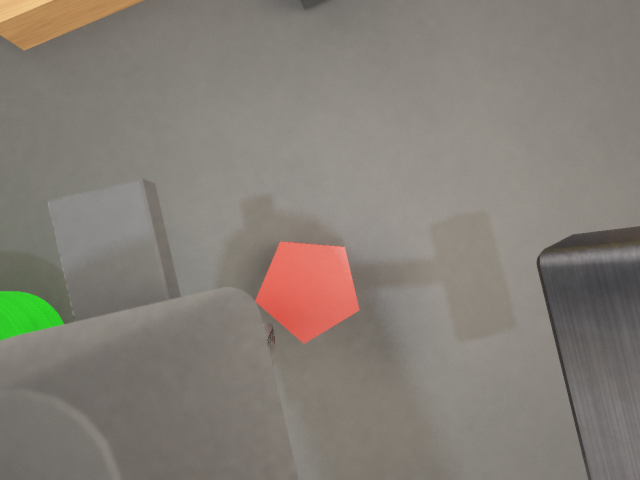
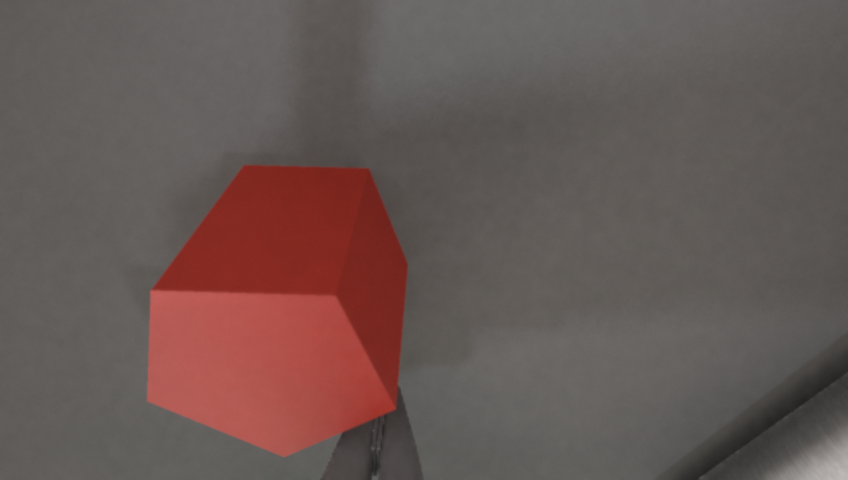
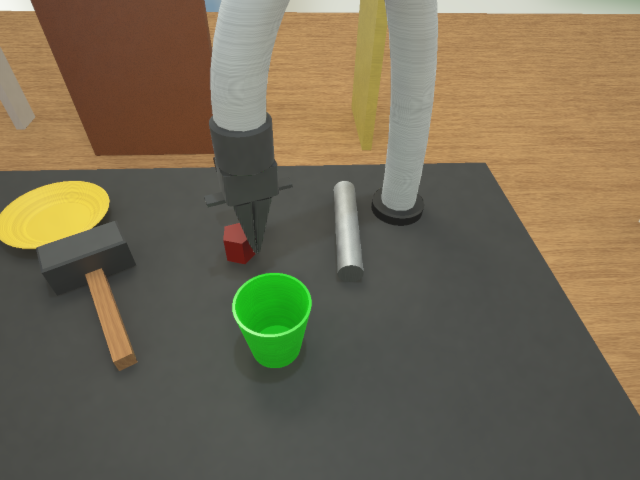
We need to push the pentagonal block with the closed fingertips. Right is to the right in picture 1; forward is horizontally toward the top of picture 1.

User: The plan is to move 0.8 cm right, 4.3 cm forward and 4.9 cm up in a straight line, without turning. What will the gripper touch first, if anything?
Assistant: The pentagonal block
